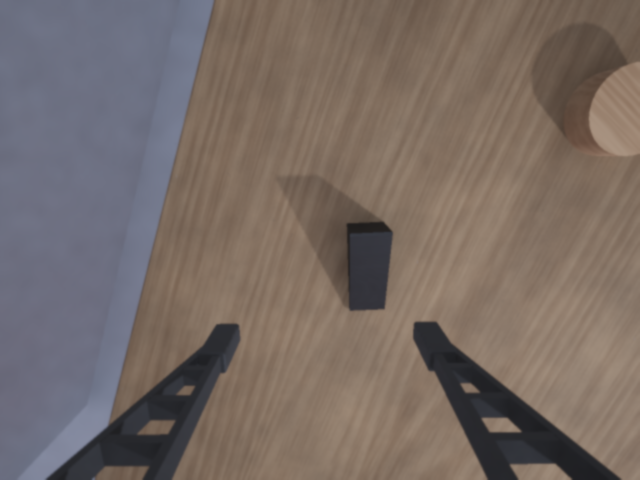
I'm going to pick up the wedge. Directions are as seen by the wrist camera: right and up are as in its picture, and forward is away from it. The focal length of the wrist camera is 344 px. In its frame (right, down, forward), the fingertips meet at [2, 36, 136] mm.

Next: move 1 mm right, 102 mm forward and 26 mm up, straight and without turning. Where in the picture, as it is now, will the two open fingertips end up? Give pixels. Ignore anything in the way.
[276, 255] and [374, 254]

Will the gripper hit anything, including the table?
Yes.
